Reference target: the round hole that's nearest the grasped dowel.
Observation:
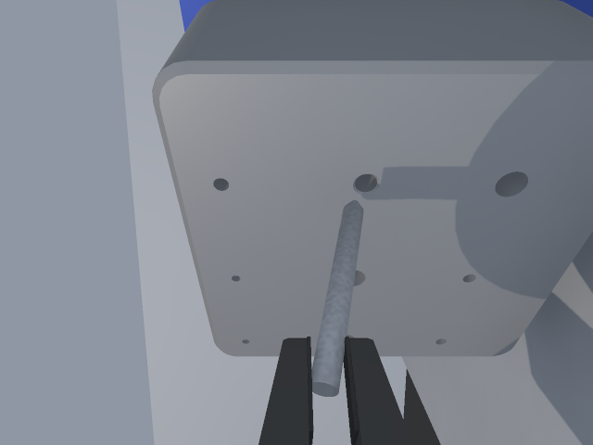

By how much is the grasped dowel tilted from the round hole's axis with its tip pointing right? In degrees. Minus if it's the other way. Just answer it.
12

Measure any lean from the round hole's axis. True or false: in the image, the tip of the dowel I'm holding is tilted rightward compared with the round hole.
True

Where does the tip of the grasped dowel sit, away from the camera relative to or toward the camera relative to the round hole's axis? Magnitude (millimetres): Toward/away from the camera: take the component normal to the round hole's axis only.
away, 1.7 mm

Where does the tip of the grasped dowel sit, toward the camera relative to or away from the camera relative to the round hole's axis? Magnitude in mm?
away, 1.7 mm

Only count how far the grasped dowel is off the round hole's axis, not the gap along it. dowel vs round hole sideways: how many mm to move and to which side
3.3 mm, right

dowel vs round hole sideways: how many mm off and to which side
3.3 mm, left

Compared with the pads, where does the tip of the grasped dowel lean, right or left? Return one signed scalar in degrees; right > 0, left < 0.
12
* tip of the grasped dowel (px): (354, 203)
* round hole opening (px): (366, 184)
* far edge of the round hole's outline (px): (367, 193)

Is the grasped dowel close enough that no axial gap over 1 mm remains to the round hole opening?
no
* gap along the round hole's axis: 3.7 mm
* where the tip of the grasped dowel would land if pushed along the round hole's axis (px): (353, 193)
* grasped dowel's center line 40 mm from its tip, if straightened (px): (382, 369)
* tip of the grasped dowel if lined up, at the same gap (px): (368, 194)
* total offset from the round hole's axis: 3.7 mm
